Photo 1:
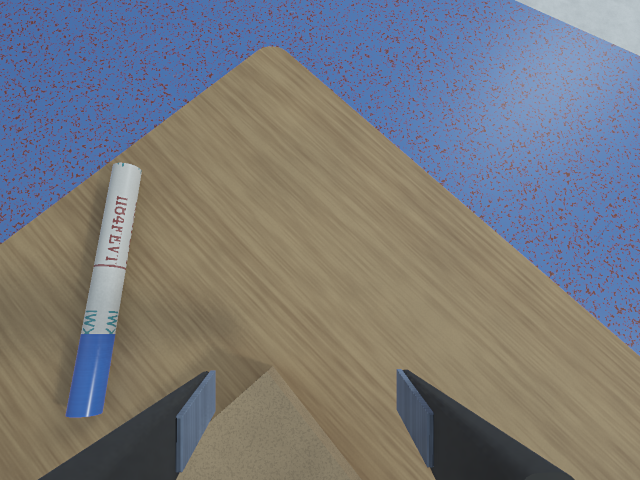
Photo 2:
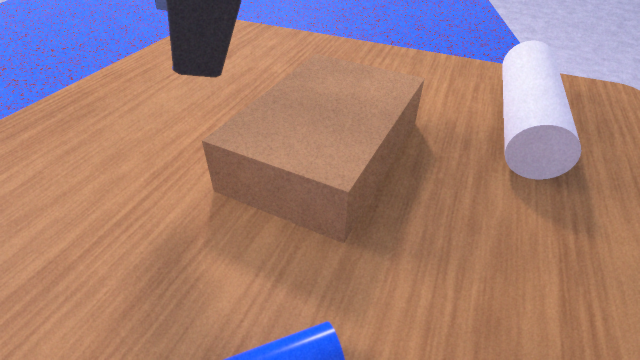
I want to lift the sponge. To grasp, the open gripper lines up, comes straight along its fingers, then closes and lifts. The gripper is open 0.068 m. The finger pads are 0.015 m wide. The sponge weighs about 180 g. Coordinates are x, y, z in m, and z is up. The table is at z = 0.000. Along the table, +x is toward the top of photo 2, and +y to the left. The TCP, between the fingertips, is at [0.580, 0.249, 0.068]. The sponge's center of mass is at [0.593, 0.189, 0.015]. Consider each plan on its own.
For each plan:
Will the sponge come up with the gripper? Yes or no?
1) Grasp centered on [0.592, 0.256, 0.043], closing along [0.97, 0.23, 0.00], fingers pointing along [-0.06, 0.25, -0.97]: No
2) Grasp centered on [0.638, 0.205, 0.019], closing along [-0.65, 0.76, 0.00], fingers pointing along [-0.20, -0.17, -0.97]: No
